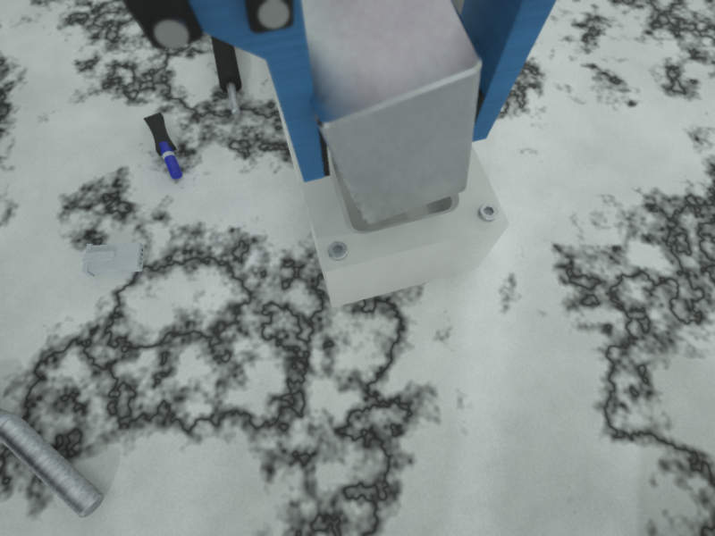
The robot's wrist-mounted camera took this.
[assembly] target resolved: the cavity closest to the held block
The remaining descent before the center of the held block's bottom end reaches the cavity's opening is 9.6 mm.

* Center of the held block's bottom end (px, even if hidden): (399, 163)
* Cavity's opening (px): (389, 174)
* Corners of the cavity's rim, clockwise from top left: (327, 144), (421, 123), (456, 204), (354, 230)
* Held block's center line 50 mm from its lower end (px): (376, 40)
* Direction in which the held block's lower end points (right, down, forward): [0.19, 0.27, 0.94]
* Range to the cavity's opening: 14.7 cm
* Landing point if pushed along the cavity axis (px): (396, 180)
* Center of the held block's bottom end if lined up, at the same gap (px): (391, 156)
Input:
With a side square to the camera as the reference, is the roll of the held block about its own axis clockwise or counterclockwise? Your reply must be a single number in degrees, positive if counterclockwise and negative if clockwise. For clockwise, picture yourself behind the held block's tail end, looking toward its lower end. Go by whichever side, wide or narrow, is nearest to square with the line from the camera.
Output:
8.5
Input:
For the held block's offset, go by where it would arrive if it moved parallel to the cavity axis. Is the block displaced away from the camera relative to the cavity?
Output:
No
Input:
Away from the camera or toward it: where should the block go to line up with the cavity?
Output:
Away from it
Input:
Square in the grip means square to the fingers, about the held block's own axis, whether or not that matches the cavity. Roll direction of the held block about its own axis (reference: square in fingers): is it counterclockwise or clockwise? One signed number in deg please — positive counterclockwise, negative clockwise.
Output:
0.3
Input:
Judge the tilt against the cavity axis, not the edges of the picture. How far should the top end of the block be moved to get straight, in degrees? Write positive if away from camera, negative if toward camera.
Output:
+7.7°
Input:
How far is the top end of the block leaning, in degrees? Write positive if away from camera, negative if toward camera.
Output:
-7.7°
